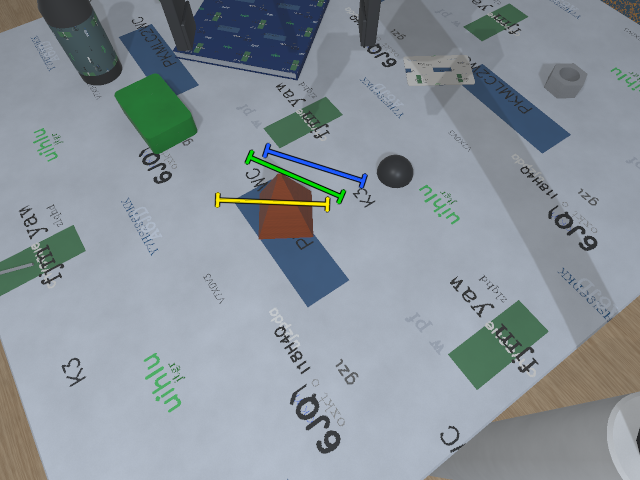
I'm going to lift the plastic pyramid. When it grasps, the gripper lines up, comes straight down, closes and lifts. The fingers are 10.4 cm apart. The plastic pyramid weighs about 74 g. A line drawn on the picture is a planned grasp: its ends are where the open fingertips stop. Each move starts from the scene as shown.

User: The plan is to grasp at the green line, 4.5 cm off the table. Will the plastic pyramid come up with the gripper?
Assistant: No.

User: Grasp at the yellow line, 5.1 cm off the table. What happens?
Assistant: It's held firmly, and lifts cleanly.
